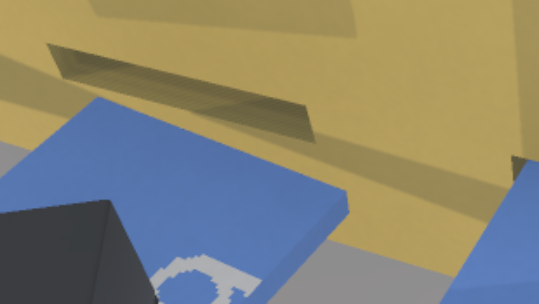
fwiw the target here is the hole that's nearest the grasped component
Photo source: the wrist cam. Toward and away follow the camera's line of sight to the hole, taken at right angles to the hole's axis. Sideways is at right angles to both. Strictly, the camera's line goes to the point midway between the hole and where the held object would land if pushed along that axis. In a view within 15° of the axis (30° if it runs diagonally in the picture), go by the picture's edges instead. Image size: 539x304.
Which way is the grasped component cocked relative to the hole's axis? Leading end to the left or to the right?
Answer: Right
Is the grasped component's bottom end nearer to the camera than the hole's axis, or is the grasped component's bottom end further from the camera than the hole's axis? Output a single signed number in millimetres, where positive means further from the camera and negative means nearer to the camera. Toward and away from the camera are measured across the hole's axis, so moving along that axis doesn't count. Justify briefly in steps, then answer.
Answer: Leading end at (218, 150), hole at (174, 90)
Gap along the axis ≈ 4.2 mm
Pushed straight in, it lands at (248, 113)
Its miss has a component of 31.2 px nearer to the camera
Scale that way ≈ 7.01 px/mm
Offset = 31.2 / 7.01 = 4.5 mm
Answer: -4.5
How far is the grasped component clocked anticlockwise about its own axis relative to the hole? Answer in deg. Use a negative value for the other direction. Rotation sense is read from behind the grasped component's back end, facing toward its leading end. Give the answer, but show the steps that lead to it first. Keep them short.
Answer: Across its leading end, its midline runs from (103, 105) to (349, 200)
Matched to the hole, that would run from (104, 110) to (348, 195)
So it's rolled about 2° clockwise
Answer: -2
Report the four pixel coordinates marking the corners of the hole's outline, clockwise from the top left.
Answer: (45, 42), (305, 105), (316, 143), (62, 78)
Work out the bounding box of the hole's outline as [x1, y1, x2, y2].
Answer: [45, 42, 316, 143]
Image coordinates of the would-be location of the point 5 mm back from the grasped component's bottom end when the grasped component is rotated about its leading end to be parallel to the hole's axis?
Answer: (181, 195)
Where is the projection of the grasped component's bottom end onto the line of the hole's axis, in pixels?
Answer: (144, 125)
